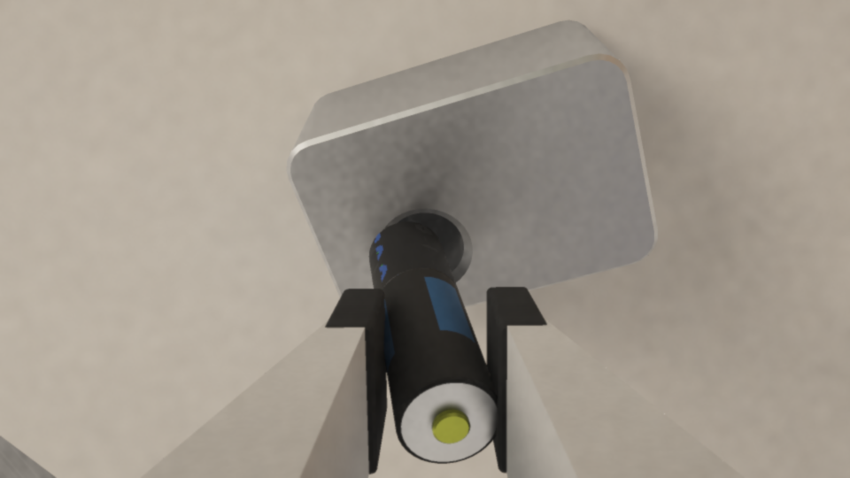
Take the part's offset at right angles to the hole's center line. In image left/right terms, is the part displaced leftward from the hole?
Yes
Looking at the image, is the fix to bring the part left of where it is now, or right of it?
The fix is to bring it right.
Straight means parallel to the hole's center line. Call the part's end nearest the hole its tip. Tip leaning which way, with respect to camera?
Away from the camera.
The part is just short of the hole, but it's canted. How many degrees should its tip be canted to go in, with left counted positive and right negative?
-8°
